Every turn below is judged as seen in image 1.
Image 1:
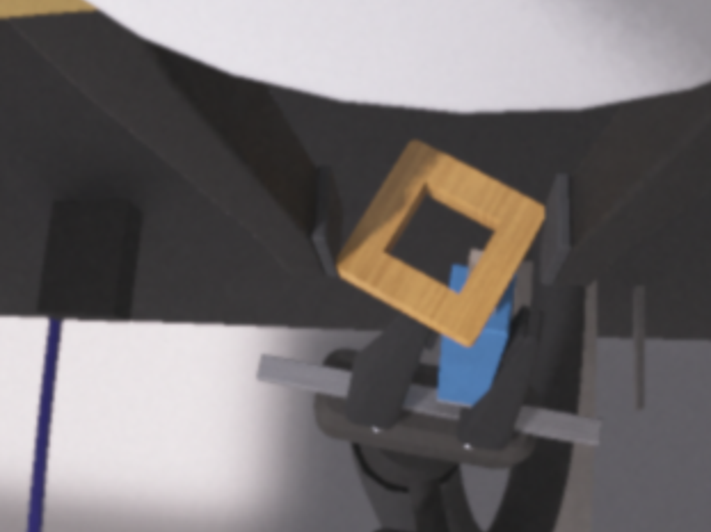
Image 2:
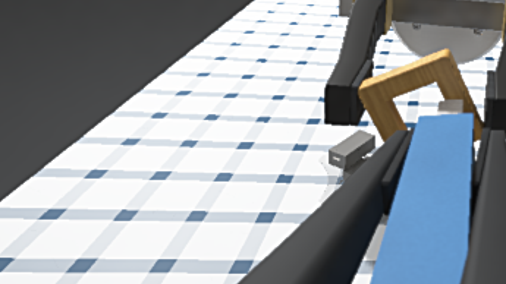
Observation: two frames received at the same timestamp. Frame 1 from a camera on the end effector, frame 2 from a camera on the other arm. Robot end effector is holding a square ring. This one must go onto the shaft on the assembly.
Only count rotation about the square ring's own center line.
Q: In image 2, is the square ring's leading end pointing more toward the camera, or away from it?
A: Toward
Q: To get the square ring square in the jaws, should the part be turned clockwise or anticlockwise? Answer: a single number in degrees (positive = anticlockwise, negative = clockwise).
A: 27.7
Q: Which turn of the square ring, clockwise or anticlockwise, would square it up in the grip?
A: Anticlockwise
